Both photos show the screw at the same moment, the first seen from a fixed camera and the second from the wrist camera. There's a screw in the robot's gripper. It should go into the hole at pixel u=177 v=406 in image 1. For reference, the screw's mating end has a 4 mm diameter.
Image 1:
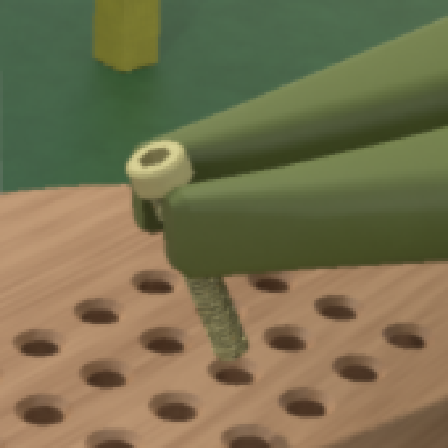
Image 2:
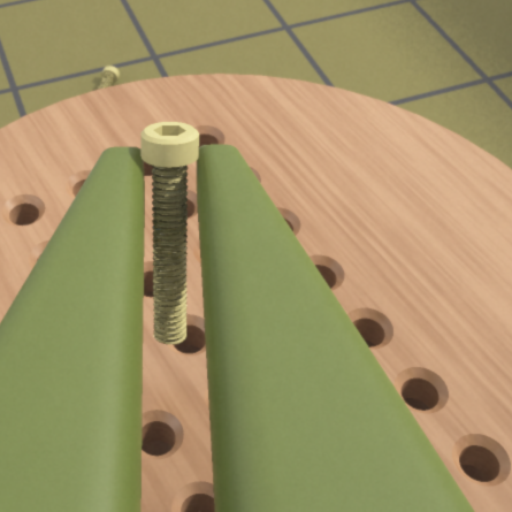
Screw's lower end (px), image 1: (232, 350)
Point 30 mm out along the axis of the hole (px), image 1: (186, 156)
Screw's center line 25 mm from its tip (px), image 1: (157, 163)
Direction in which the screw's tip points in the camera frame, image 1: [0.26, 0.76, 0.59]
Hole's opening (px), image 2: (188, 334)
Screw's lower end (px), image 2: (170, 336)
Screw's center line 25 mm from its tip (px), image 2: (169, 137)
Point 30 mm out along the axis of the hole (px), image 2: (189, 167)
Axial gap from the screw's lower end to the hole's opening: 7.4 mm
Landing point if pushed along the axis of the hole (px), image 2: (170, 370)
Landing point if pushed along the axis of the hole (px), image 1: (229, 408)
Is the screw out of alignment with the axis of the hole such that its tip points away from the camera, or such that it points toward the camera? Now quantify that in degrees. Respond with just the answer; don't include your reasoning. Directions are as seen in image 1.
Away, 8.3°
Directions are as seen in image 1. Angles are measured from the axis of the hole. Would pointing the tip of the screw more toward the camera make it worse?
No
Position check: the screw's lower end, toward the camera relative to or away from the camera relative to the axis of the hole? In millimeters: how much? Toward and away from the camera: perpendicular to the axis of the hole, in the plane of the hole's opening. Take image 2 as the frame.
Toward, 5.3 mm
